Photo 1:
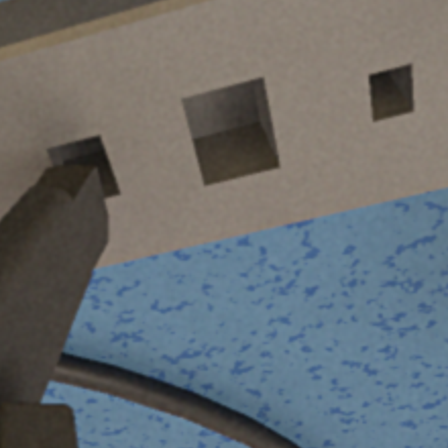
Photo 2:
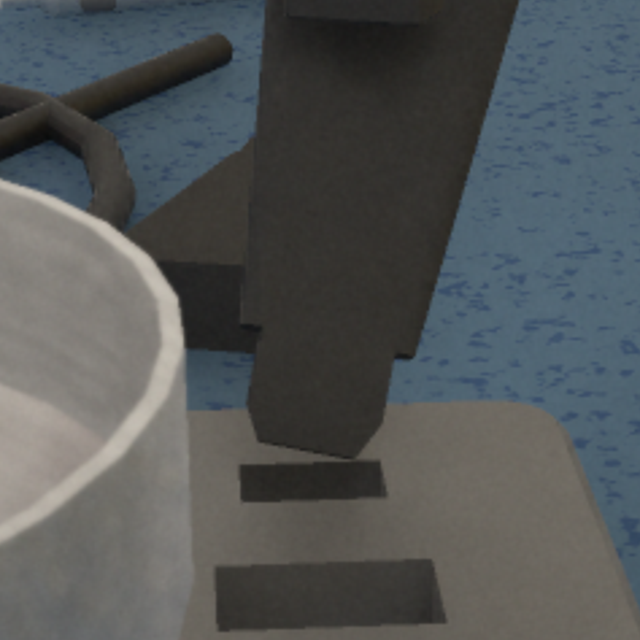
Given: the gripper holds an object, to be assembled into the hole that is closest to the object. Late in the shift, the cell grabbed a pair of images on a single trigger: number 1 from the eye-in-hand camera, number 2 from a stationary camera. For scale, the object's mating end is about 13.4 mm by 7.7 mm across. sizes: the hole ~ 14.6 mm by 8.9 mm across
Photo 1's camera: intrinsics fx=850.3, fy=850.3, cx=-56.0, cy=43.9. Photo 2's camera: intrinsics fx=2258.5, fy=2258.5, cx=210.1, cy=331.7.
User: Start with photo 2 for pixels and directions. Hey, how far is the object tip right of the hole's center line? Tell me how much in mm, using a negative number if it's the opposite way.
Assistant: -0.5
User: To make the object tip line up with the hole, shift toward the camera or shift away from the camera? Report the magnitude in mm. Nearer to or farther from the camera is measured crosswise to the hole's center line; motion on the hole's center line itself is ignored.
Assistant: 0.2 mm toward
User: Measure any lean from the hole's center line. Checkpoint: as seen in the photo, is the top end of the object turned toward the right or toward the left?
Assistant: right
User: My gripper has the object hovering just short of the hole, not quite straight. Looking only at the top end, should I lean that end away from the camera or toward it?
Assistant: Toward the camera.
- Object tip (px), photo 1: (86, 189)
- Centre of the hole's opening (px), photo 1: (84, 172)
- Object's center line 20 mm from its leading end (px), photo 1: (35, 274)
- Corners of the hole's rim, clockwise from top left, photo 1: (45, 148), (100, 134), (121, 194), (70, 207)
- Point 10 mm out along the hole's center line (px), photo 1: (93, 219)
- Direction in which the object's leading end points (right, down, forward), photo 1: [0.49, -0.48, 0.73]
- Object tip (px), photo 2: (306, 450)
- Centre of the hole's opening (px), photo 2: (312, 481)
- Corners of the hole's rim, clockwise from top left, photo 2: (238, 465), (380, 460), (388, 497), (241, 503)
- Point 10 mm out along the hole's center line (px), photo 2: (310, 390)
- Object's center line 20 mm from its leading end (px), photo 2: (342, 257)
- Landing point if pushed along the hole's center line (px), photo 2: (306, 480)
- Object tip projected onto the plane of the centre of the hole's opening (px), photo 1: (84, 174)
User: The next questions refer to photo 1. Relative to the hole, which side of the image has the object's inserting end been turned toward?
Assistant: Right
